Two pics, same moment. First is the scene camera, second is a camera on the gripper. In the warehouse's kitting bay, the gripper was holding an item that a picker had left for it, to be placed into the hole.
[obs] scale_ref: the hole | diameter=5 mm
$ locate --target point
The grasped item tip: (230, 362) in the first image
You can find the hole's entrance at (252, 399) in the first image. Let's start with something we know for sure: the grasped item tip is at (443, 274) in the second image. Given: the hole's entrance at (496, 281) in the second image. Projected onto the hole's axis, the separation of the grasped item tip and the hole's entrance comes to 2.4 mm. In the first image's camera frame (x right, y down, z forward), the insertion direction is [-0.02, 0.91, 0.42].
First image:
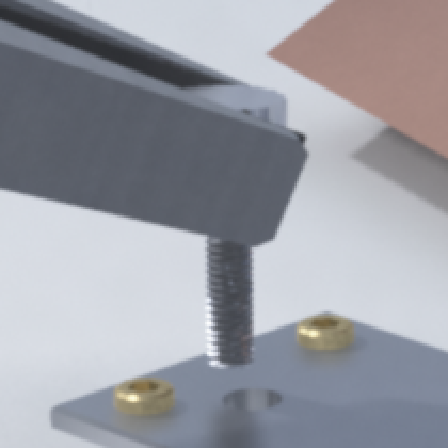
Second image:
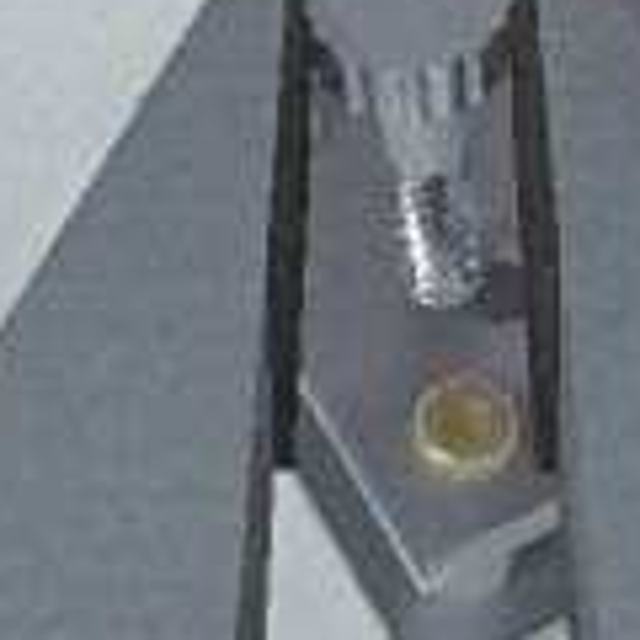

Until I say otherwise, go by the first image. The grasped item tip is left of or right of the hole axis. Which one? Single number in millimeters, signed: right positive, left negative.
-1.7

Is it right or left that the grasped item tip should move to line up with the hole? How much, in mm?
1.7 mm right

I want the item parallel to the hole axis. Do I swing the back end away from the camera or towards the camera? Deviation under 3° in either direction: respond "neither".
Towards

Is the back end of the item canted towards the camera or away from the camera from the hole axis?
Away

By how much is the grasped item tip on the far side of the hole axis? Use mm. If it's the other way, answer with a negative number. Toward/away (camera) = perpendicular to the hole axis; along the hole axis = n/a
2.4

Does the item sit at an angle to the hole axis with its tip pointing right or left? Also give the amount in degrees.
1° left

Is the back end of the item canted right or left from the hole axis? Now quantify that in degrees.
1° right
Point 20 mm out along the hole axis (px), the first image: (244, 168)
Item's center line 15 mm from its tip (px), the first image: (228, 186)
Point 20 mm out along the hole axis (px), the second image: (504, 48)
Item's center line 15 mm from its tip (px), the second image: (420, 90)
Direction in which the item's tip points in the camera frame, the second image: [0.12, 0.68, 0.73]
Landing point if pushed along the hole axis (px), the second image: (442, 299)
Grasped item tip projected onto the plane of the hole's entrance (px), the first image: (231, 389)
